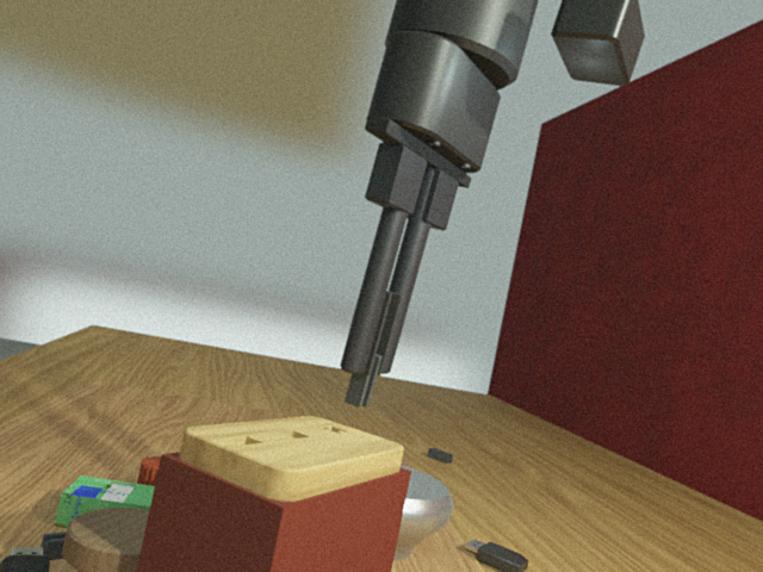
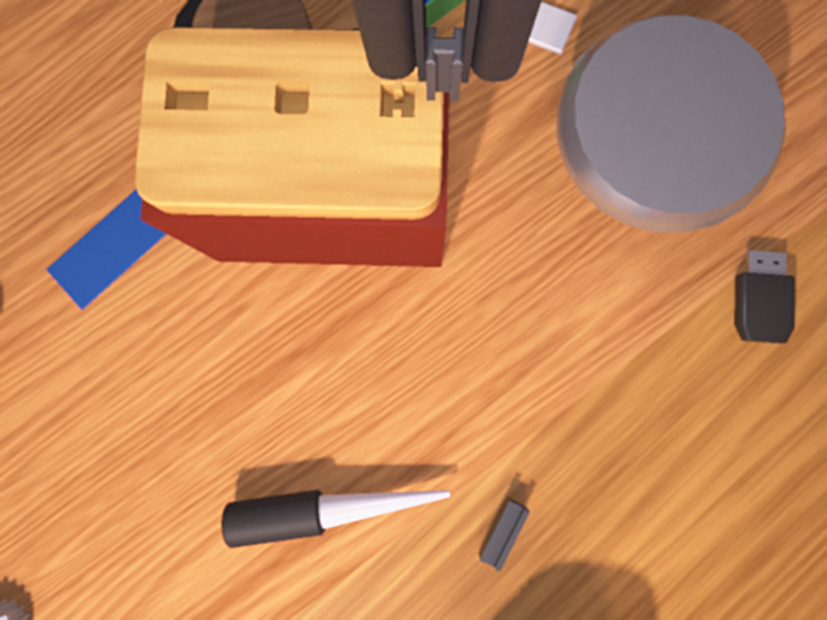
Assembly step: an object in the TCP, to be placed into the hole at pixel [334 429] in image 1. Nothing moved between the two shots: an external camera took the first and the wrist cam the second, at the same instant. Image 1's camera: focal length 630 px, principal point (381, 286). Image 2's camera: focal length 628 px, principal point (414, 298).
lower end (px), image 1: (356, 404)
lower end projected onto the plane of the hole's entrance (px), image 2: (442, 103)
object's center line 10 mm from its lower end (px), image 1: (361, 383)
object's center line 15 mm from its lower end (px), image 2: (443, 62)
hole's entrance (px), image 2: (397, 99)
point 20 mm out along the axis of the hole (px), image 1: (344, 384)
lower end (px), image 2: (443, 86)
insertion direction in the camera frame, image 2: [0.02, 0.12, 0.99]
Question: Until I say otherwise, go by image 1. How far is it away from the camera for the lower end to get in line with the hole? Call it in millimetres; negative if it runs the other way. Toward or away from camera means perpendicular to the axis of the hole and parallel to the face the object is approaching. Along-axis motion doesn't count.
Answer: -10.3
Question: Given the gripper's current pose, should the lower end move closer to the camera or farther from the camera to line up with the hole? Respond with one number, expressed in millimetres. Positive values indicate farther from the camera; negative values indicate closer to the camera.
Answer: -10.3
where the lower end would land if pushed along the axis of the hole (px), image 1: (351, 427)
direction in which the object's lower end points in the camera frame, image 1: [-0.26, 0.96, 0.02]
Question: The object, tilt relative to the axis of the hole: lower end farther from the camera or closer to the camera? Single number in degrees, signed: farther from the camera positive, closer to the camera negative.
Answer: 3
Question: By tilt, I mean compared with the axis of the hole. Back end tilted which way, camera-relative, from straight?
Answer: Toward the camera.
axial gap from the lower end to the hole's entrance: 10.7 mm
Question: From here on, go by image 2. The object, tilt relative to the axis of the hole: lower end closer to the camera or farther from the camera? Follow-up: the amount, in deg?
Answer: 5° farther
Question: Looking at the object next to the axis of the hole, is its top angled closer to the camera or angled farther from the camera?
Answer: closer
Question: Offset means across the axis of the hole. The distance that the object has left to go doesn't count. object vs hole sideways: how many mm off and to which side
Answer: 12.4 mm, right
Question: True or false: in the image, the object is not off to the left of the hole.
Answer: True
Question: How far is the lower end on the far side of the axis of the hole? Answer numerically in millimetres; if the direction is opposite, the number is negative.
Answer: -1.6
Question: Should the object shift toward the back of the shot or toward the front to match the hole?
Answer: Toward the back
